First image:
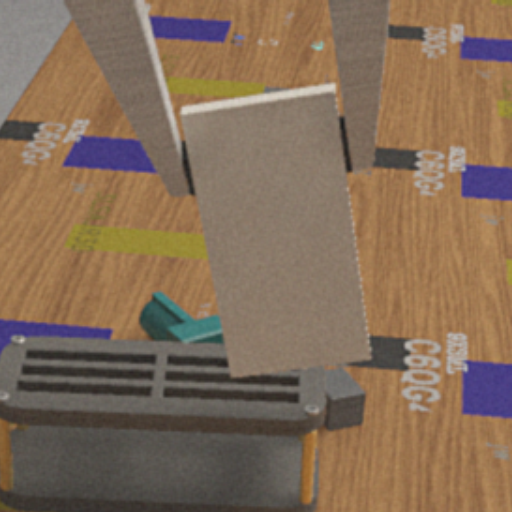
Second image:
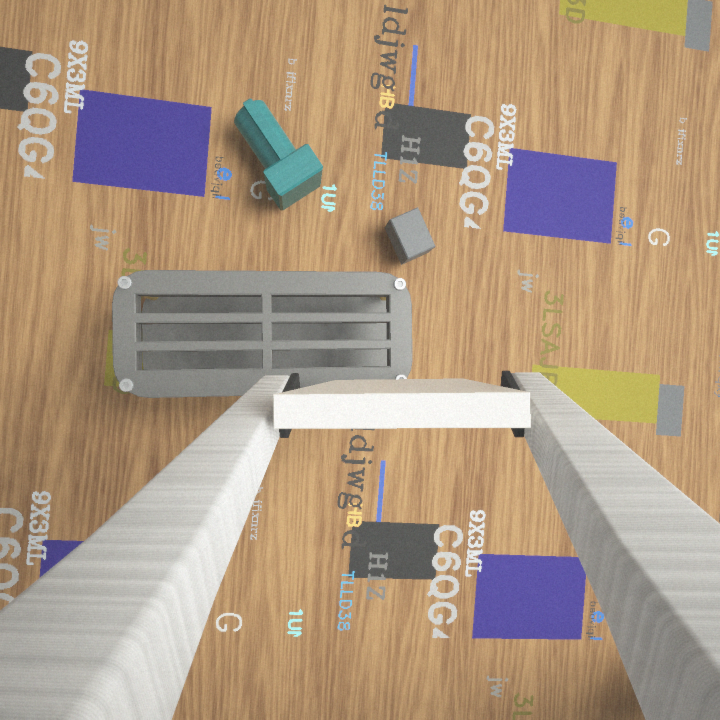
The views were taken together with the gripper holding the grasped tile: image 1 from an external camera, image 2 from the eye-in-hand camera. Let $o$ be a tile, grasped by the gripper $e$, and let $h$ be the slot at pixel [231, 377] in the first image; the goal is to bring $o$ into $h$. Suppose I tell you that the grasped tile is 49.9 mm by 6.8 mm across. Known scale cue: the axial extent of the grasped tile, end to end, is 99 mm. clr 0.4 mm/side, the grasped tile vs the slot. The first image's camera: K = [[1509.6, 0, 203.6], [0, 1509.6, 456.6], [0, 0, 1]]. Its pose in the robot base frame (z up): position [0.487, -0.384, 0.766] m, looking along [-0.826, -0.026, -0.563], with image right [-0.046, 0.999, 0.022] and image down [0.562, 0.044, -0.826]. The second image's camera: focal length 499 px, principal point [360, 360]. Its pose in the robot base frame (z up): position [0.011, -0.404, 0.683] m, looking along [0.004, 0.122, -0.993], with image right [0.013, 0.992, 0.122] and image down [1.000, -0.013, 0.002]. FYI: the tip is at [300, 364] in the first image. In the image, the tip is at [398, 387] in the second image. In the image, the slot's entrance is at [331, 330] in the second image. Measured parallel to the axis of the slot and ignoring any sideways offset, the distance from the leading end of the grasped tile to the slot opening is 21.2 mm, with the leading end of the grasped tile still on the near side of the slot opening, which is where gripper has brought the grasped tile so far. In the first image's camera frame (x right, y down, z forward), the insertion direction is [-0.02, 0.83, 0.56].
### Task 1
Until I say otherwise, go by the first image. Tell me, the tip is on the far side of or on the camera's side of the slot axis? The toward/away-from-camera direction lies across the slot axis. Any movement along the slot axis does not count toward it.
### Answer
Camera's side
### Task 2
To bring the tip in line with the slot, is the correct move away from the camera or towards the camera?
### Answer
Away
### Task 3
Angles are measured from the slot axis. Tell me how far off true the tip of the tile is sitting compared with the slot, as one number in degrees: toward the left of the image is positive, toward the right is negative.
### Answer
-11.4°
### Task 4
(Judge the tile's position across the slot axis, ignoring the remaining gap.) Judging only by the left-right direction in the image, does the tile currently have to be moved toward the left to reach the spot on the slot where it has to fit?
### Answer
Yes
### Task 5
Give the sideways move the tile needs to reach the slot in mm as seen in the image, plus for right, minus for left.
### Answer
-25.2 mm
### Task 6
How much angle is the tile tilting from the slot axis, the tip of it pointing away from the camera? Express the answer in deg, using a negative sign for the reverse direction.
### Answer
-0.7
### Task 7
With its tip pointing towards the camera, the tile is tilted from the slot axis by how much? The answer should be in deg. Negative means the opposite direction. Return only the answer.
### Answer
+0.7
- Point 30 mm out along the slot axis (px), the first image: [234, 307]
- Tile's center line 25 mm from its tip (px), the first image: [290, 302]
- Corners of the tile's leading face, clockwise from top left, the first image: [232, 368], [370, 350], [371, 359], [231, 378]
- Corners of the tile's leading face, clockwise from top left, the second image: [335, 379], [463, 378], [463, 395], [335, 397]
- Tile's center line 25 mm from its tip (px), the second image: [398, 391]
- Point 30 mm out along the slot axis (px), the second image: [336, 326]
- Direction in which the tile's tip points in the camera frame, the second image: [0.08, 0.01, 1.00]
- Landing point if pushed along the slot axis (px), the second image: [389, 385]
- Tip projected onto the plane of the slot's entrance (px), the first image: [297, 414]
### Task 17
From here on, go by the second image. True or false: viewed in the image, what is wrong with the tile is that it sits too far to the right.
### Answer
True
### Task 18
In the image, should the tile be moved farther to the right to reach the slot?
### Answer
No
